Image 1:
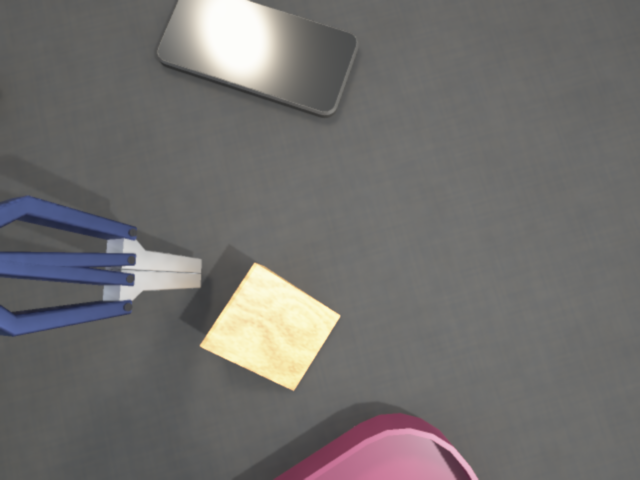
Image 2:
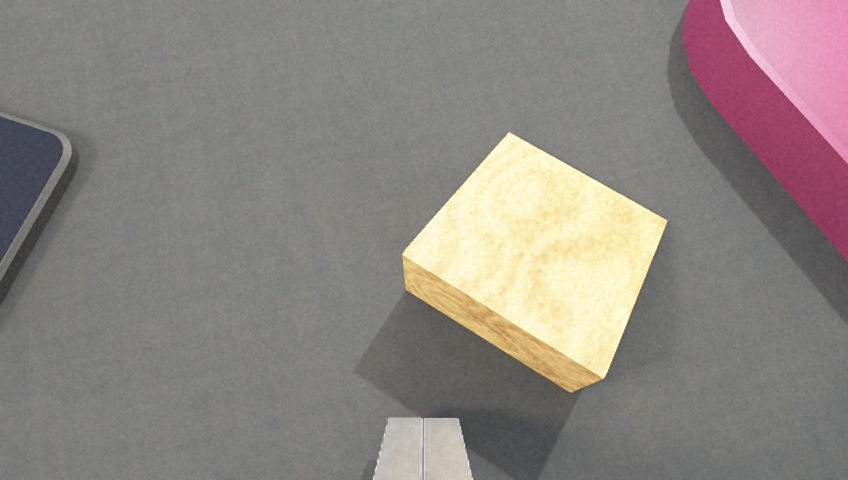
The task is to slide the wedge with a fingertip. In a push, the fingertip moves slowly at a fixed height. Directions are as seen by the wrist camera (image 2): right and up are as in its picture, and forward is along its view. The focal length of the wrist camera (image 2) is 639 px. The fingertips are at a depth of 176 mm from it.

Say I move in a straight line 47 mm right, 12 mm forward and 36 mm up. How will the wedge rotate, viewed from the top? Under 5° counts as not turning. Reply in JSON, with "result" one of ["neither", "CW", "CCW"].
{"result": "CCW"}

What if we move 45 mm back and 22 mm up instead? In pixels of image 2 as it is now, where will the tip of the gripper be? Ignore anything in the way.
[422, 405]

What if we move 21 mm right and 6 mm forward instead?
[497, 435]

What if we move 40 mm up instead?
[423, 297]

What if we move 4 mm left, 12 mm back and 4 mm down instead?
[408, 474]
